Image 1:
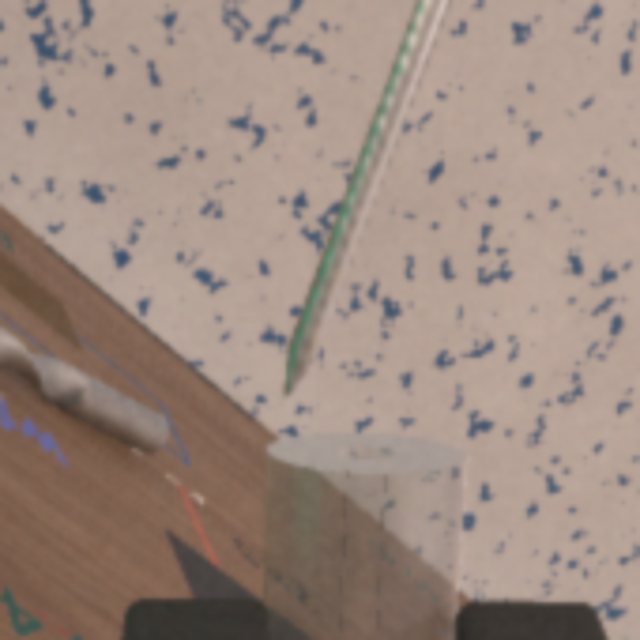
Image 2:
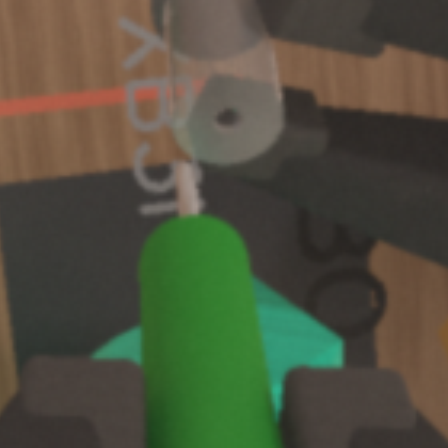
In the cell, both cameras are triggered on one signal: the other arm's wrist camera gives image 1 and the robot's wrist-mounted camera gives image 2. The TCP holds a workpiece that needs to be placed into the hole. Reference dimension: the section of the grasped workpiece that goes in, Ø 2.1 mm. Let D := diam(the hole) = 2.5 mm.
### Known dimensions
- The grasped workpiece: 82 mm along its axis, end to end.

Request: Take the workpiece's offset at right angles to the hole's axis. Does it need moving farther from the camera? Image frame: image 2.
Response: No.
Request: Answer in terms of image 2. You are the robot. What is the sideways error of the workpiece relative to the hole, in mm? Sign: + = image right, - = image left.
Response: -5 mm
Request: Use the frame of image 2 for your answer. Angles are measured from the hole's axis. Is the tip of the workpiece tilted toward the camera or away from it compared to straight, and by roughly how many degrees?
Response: Away from the camera, 21°
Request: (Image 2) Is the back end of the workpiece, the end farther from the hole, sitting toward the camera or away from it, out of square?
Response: Toward the camera
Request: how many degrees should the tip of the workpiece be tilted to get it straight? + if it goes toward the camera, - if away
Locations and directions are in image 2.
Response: +21°
